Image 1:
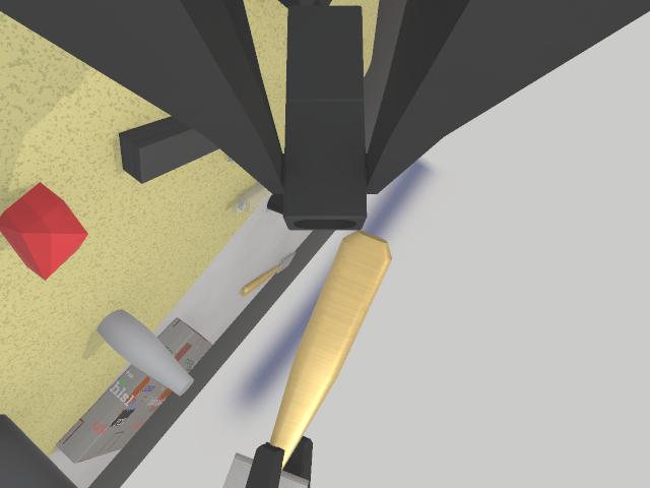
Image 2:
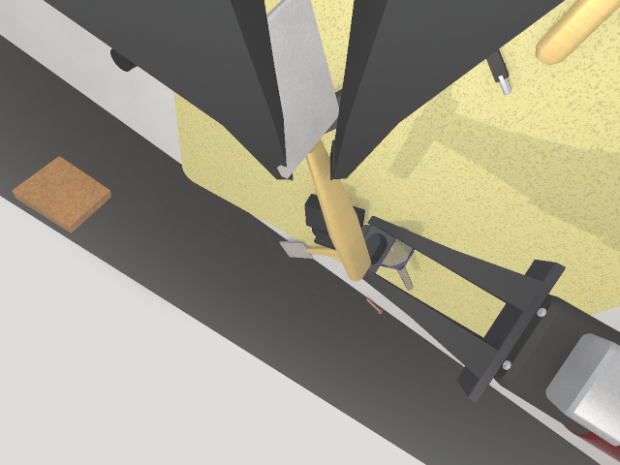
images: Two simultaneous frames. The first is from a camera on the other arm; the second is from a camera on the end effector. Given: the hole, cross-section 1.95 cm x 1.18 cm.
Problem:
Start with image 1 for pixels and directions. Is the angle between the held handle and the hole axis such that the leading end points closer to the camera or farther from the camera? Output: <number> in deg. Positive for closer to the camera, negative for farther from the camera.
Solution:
+27.3
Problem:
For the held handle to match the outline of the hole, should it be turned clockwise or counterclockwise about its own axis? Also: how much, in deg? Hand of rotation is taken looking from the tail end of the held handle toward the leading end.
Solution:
0.7 deg clockwise
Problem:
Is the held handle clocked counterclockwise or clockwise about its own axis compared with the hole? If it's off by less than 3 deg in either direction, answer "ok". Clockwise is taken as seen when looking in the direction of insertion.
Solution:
ok
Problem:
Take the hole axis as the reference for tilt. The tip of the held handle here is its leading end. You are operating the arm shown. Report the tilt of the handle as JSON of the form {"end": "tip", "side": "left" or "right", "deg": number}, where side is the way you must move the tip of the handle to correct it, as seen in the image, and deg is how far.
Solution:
{"end": "tip", "side": "left", "deg": 22.4}
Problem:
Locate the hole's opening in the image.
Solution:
(324, 224)
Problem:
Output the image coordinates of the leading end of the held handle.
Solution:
(372, 236)
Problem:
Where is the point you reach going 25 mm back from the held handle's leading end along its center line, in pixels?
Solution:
(342, 306)
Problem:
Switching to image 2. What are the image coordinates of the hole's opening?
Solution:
(373, 249)
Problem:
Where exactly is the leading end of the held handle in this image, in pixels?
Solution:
(360, 271)
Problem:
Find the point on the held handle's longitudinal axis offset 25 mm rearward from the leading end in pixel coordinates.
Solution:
(352, 250)
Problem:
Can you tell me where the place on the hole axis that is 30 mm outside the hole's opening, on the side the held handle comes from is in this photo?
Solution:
(379, 253)
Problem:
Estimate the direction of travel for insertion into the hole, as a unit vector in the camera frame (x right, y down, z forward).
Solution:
[0.09, -0.02, 1.00]
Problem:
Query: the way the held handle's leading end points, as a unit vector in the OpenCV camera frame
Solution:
[0.28, 0.51, 0.81]
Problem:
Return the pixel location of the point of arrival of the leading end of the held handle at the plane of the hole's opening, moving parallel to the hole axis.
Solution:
(360, 270)
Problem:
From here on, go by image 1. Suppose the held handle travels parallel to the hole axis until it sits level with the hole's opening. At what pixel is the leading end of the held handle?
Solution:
(372, 224)
